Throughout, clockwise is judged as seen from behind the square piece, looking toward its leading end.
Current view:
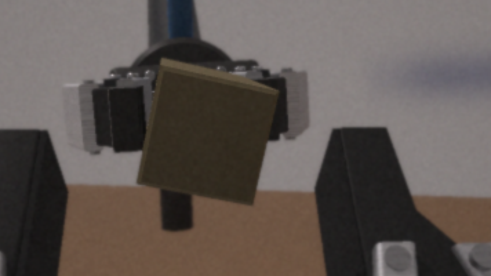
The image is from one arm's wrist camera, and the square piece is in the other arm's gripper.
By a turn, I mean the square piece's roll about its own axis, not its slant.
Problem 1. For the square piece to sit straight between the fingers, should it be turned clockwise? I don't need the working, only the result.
yes
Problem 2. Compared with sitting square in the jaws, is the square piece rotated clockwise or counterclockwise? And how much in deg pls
16° counterclockwise
